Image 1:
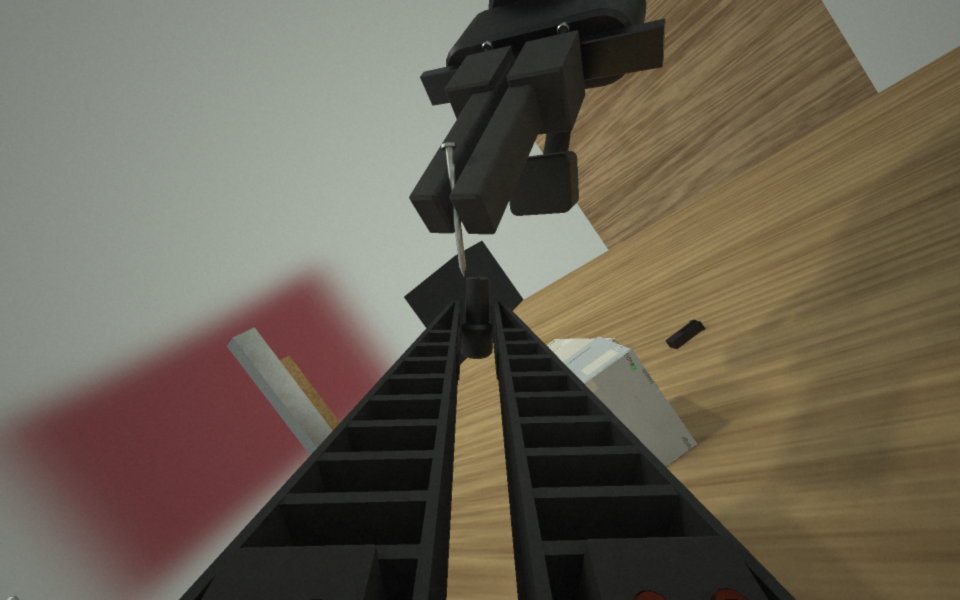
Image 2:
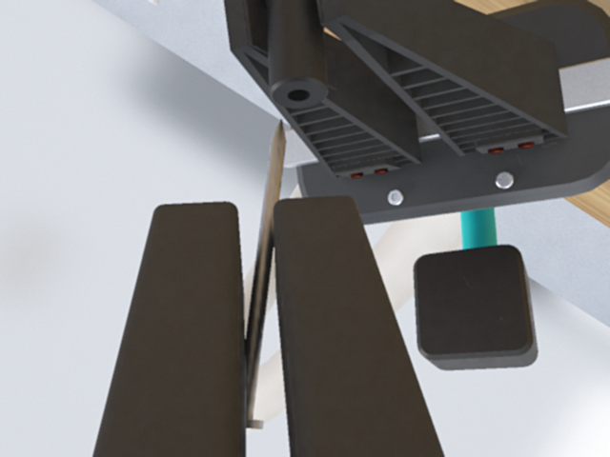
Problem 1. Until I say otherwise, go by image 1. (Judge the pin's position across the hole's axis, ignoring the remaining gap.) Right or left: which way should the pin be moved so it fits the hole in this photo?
right
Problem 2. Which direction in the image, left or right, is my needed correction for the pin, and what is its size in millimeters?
Right, 5 mm
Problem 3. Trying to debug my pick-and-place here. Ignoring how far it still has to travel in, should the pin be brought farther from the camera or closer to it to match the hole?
Farther
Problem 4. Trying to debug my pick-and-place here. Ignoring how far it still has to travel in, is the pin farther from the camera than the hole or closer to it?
Closer
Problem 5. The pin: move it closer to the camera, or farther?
Farther
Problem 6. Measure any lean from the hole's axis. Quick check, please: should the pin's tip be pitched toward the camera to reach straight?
No
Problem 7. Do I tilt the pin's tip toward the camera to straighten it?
No.
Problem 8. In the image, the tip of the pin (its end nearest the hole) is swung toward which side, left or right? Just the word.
right
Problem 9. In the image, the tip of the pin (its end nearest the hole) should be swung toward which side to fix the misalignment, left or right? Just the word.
left
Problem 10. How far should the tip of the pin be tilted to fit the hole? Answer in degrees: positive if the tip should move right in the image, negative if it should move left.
-7.0°
